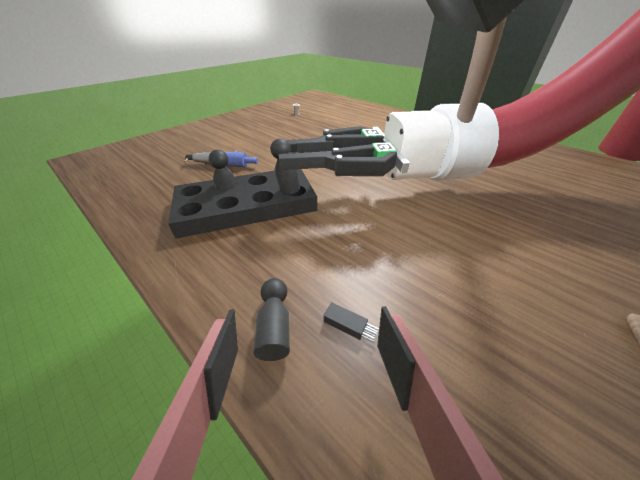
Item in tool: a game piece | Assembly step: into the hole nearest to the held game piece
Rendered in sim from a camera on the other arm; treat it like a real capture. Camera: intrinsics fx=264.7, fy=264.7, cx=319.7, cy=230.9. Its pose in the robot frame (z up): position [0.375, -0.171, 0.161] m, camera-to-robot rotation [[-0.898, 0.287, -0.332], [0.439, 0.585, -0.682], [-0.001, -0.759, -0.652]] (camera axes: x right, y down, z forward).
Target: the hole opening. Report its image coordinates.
[295, 190]

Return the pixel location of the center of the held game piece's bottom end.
[290, 189]

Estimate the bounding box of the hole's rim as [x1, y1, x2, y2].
[285, 185, 306, 196]

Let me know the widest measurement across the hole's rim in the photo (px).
21 px

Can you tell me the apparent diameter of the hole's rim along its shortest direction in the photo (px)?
11 px

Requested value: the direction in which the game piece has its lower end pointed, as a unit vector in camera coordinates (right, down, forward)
[0.13, 0.75, 0.65]

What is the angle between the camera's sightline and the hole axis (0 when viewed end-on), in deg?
58°

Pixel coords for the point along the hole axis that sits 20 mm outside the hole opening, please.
[294, 172]

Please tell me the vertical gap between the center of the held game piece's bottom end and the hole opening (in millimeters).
1 mm

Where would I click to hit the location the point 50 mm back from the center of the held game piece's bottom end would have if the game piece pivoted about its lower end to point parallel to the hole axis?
[285, 141]

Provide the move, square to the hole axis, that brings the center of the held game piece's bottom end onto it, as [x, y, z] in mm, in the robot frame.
[-5.1, 2.6, 0.0]

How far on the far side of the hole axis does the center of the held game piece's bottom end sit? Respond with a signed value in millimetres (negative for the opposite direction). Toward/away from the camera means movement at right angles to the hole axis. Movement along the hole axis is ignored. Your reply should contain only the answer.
+1

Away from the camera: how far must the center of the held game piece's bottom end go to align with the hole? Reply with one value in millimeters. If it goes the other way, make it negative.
-1

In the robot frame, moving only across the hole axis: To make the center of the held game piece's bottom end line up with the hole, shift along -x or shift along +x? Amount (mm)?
-x, 5 mm

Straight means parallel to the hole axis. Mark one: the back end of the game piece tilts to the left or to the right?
left

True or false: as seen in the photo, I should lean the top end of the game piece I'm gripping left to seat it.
False

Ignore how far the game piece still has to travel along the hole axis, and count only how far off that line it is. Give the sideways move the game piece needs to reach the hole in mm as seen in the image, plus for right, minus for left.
+6 mm

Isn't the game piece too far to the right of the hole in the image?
No

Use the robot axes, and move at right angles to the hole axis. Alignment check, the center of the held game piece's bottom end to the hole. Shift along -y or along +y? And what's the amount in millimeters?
+y, 3 mm

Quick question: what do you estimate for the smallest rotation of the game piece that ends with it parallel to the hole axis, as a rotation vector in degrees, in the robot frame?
[-3, -7, 0]
